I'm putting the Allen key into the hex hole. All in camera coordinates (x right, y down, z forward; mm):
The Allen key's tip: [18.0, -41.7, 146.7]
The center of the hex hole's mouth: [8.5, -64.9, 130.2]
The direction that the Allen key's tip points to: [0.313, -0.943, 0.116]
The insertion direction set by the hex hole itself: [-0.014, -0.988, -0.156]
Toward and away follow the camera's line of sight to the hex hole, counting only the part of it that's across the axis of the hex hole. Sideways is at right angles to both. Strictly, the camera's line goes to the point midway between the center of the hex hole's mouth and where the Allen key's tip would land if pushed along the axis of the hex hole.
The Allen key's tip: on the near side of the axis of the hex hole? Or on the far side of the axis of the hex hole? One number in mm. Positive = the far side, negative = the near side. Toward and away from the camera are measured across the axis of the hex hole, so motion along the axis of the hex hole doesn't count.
13.4
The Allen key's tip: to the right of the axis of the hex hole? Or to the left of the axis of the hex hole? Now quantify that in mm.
7.9 mm right
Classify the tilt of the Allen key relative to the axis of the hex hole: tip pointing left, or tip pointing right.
right
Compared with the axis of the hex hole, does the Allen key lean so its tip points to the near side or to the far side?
far side
